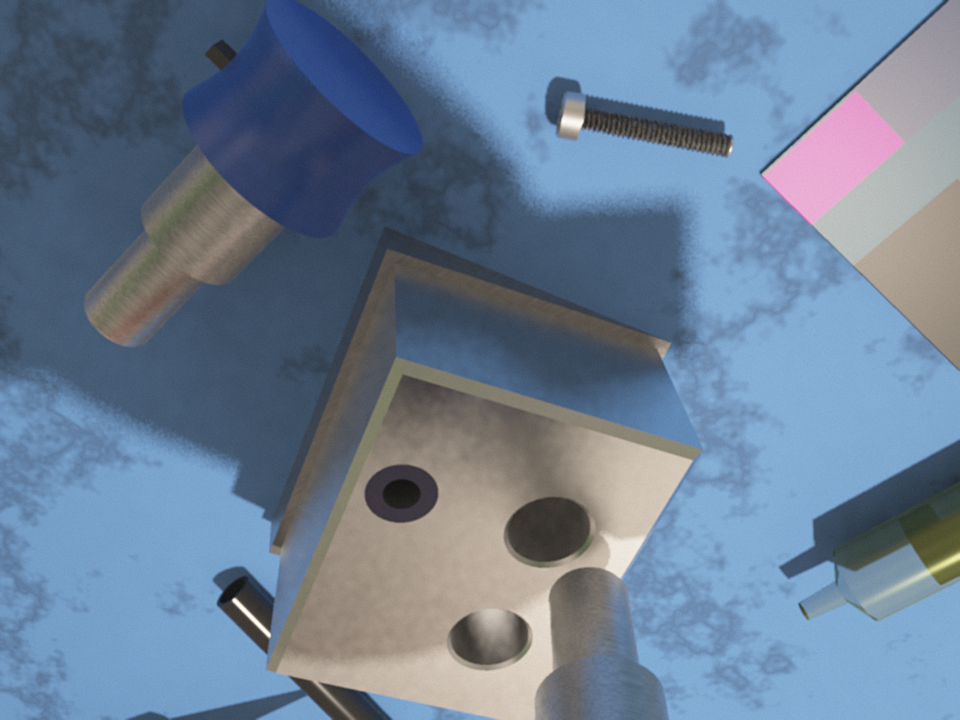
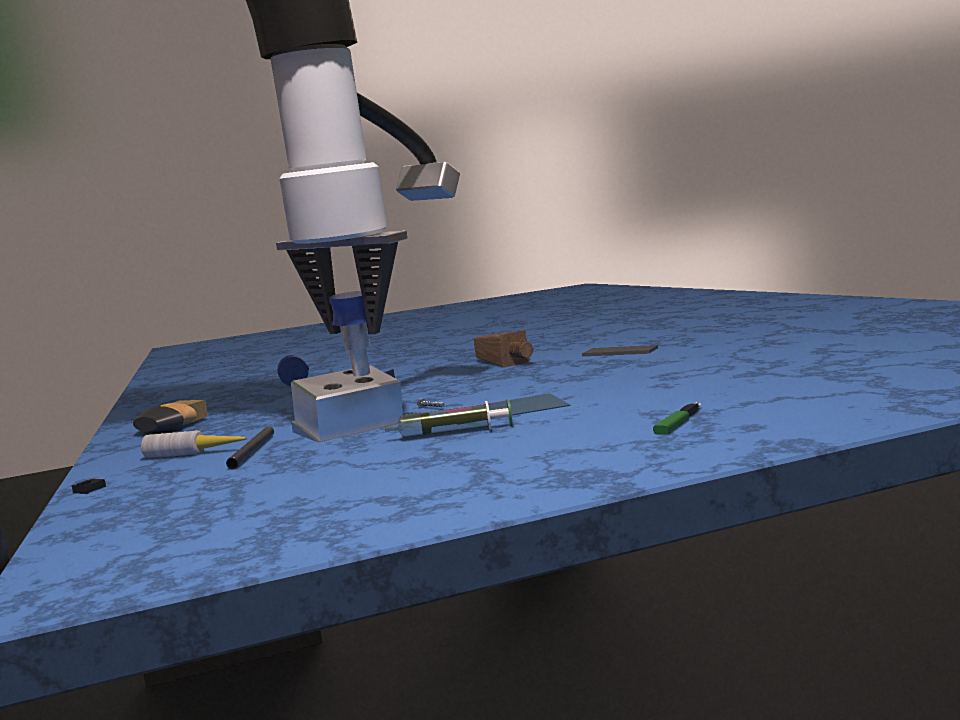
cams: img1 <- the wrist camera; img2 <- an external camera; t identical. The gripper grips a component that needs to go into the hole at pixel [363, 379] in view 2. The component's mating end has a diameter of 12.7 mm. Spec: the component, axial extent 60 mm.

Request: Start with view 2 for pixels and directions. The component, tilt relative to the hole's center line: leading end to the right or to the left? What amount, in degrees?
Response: Right, 4°
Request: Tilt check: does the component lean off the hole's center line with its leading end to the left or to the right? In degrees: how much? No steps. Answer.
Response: Right, 4°
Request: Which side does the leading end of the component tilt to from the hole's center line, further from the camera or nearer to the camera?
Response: Nearer
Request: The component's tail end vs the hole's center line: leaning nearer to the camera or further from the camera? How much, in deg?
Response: Further, 4°
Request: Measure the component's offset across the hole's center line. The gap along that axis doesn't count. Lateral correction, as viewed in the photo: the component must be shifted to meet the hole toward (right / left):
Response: Right
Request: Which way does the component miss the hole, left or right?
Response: left
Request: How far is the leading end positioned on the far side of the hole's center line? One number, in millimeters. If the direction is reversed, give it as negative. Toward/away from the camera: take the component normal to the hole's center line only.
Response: -9
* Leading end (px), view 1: (588, 595)
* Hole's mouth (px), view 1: (549, 533)
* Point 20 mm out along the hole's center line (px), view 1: (568, 624)
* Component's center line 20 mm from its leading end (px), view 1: (599, 696)
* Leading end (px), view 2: (361, 374)
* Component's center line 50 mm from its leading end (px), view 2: (351, 308)
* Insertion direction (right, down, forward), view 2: [0.04, 0.96, 0.28]
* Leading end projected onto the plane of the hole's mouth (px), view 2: (362, 383)
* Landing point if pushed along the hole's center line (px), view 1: (580, 563)
